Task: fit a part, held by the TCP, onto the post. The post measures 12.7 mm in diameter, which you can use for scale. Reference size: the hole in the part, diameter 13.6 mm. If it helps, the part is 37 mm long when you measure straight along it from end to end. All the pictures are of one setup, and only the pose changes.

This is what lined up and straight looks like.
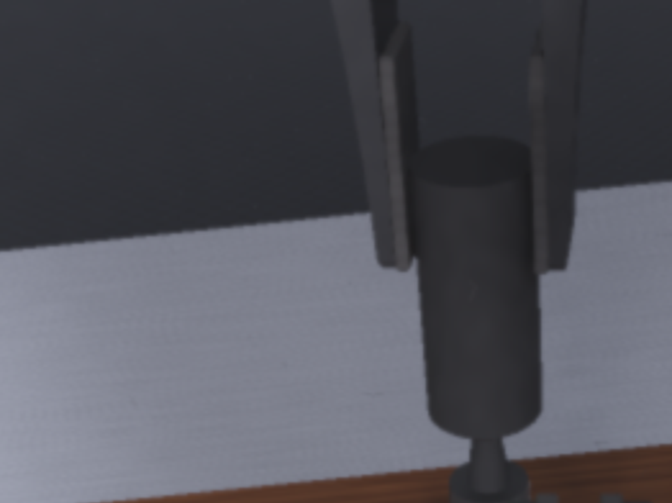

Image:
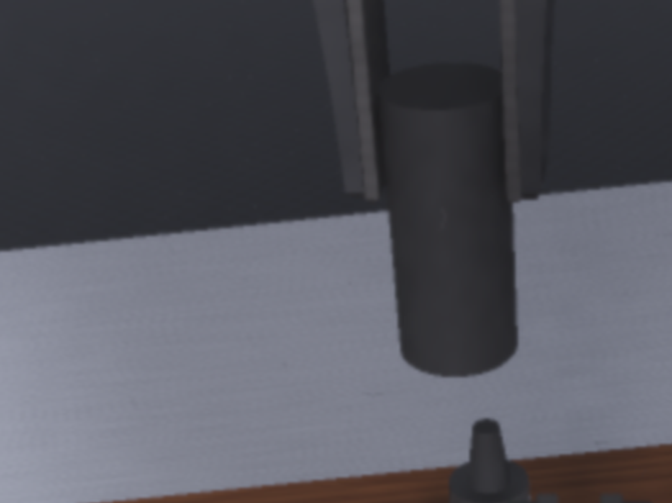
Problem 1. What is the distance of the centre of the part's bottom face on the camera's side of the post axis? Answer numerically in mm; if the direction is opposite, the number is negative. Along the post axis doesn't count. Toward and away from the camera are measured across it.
-0.5
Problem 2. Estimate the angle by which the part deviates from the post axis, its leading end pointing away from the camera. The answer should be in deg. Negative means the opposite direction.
0
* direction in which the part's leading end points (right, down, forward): [0.05, 0.83, 0.56]

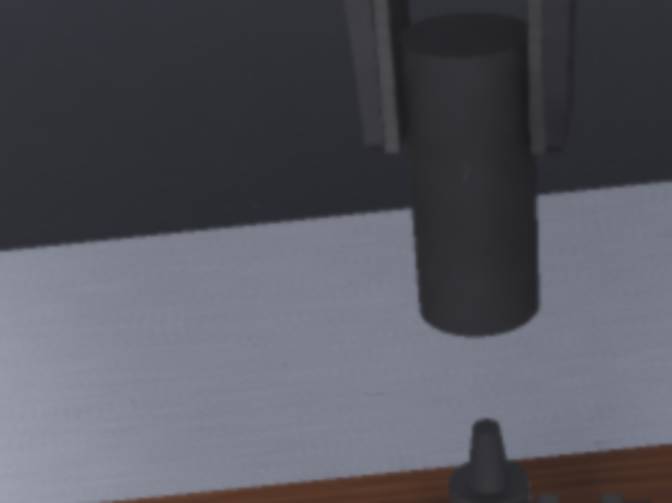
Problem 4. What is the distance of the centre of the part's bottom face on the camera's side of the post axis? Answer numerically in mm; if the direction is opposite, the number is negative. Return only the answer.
0.4
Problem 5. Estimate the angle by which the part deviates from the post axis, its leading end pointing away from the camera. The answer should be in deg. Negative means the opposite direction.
0
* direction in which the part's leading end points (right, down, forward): [0.05, 0.83, 0.56]

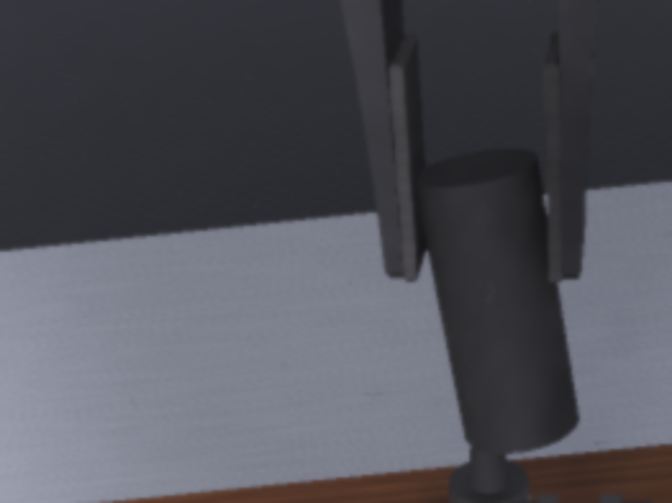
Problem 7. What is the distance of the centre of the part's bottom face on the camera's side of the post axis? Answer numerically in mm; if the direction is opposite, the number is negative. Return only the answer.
3.6
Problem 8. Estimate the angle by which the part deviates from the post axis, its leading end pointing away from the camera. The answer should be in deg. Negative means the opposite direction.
-9
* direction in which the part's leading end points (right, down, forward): [0.18, 0.89, 0.42]

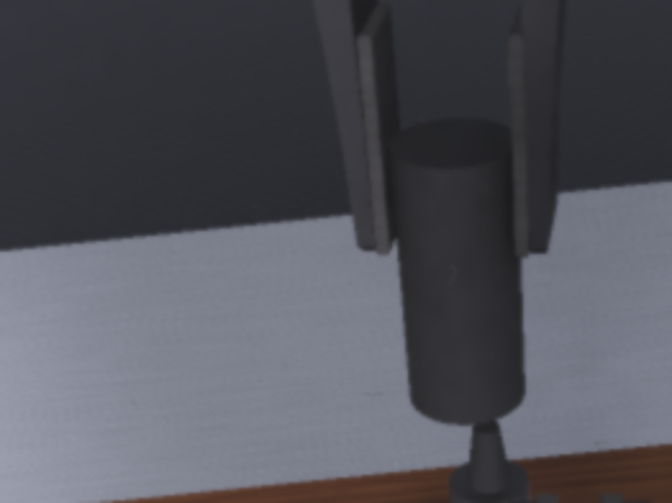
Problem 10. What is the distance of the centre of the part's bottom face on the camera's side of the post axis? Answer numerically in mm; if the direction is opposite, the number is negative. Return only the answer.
0.4
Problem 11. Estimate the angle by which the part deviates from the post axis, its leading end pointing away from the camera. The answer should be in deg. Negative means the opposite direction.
0
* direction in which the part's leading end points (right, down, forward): [0.05, 0.83, 0.56]

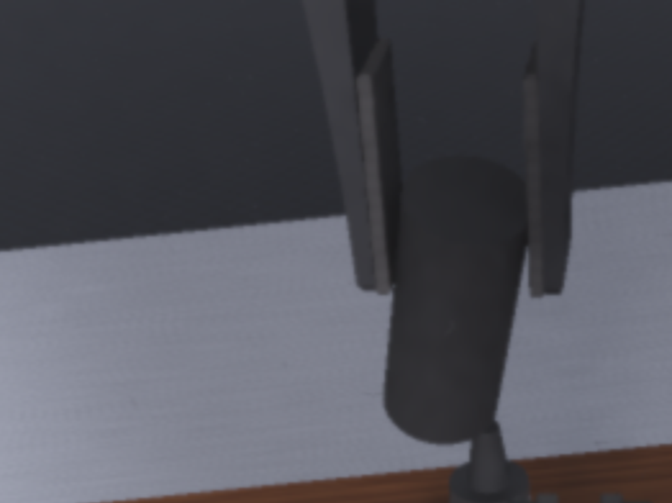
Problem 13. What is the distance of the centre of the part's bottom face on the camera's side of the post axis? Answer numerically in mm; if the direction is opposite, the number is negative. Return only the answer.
-0.6
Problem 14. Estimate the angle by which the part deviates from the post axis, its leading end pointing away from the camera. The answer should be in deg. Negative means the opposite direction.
16
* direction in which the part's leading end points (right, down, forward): [-0.10, 0.64, 0.76]

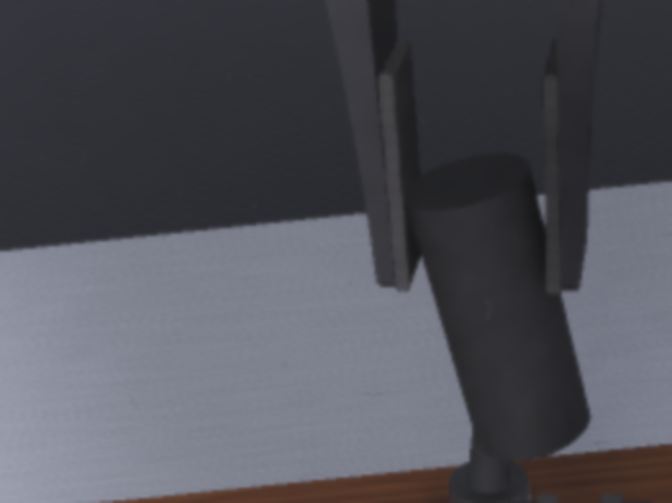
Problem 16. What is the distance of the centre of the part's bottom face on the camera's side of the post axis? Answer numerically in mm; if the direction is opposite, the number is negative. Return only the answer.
4.9
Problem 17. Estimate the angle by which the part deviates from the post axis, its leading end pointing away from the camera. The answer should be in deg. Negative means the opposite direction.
-2
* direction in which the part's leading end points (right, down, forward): [0.25, 0.82, 0.51]
